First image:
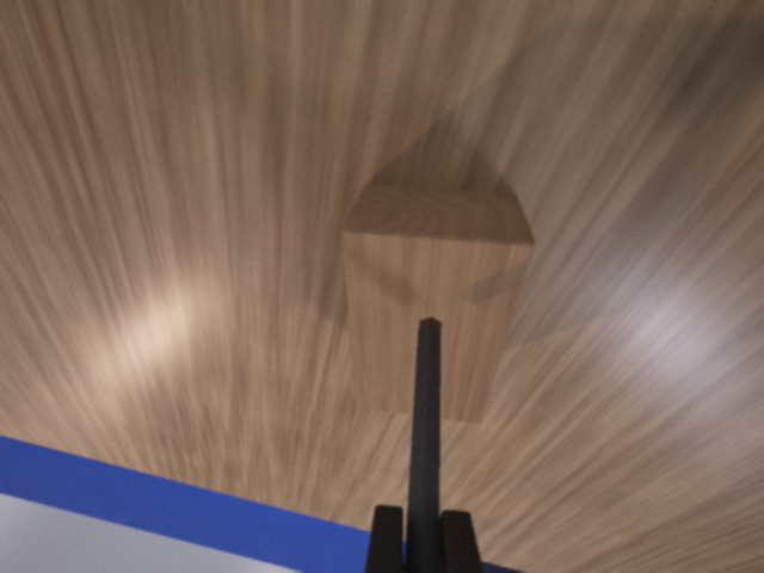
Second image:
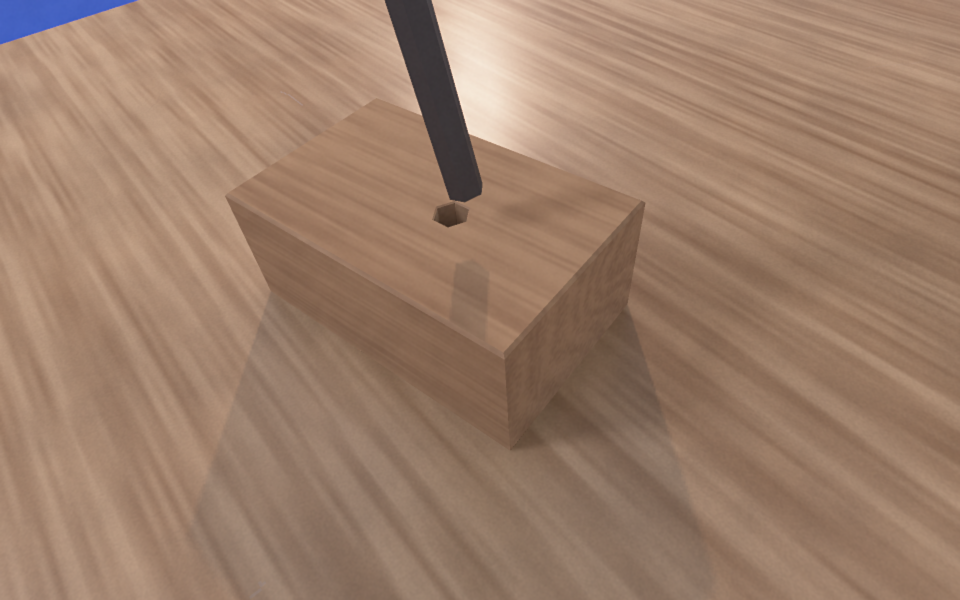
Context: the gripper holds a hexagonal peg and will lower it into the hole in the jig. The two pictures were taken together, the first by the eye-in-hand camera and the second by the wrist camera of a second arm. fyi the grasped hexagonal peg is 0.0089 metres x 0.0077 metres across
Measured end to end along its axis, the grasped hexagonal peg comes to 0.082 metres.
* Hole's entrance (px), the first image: (430, 326)
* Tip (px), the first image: (429, 333)
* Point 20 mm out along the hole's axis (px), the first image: (427, 369)
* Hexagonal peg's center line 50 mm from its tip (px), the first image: (423, 502)
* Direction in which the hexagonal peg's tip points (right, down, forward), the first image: [0.12, -0.74, 0.66]
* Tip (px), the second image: (466, 191)
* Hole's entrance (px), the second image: (451, 213)
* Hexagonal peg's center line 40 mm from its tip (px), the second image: (413, 17)
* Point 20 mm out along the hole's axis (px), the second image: (442, 145)
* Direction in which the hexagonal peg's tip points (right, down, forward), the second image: [0.24, 0.71, 0.66]
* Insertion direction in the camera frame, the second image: [0.07, 0.66, 0.74]
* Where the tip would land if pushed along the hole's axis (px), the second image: (469, 221)
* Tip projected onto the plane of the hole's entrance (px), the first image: (430, 315)
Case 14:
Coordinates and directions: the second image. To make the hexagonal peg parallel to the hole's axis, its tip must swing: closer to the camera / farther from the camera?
Farther
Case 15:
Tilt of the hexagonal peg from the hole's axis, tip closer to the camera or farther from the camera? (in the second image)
Closer
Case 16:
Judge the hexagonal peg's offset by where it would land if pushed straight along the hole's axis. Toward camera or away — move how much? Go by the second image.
3.5 mm away from the camera.
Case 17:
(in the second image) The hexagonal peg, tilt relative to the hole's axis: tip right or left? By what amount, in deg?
Right, 9°
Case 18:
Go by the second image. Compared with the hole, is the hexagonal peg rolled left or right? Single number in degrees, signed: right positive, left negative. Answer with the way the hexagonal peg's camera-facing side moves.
5
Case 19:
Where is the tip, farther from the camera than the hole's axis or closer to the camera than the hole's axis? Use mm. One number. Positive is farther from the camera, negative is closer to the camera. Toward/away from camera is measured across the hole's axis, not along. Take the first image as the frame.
-5.5
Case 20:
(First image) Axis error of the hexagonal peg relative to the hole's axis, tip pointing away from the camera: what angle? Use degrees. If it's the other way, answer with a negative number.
-11
